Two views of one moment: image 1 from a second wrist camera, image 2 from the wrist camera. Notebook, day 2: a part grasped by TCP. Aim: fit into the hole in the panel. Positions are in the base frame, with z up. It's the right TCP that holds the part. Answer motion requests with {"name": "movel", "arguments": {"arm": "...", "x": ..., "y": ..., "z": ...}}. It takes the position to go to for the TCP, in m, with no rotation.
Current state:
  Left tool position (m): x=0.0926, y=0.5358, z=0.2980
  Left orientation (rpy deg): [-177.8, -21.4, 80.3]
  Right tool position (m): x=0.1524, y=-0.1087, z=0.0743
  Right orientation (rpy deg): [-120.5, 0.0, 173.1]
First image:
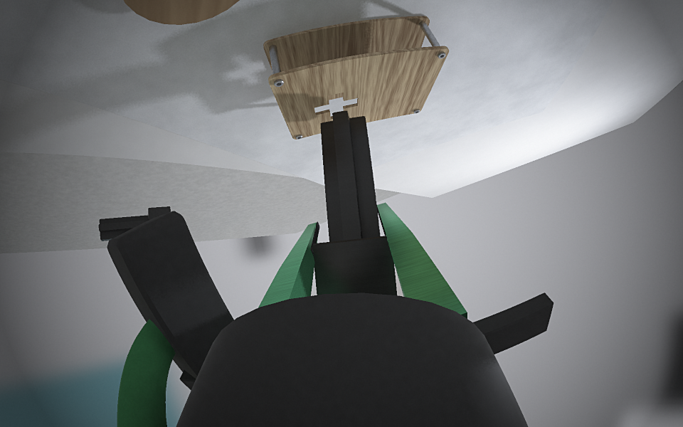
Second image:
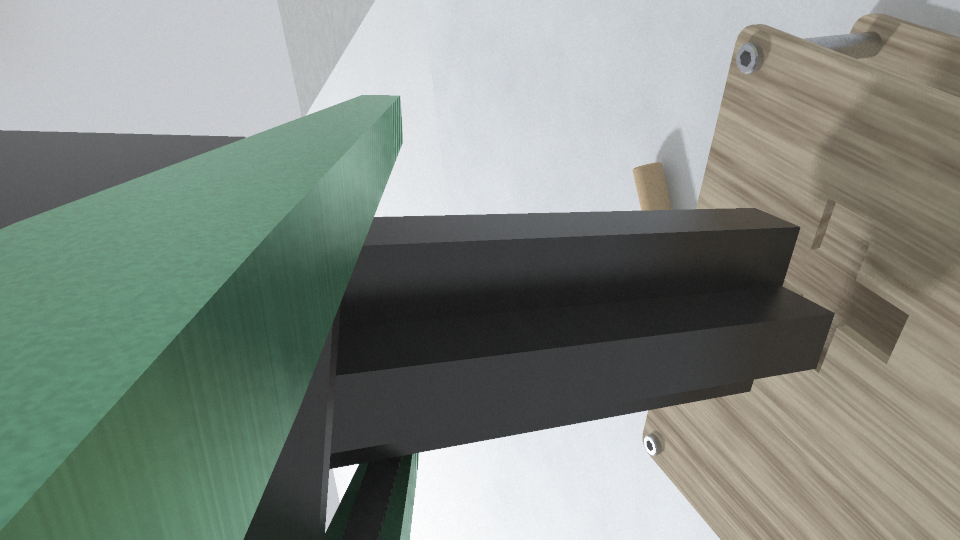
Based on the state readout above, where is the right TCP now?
x=0.1524, y=-0.1087, z=0.0743
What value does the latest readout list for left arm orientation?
[-177.8, -21.4, 80.3]
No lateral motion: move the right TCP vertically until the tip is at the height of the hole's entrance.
{"name": "movel", "arguments": {"arm": "right", "x": 0.1524, "y": -0.1087, "z": 0.0629}}
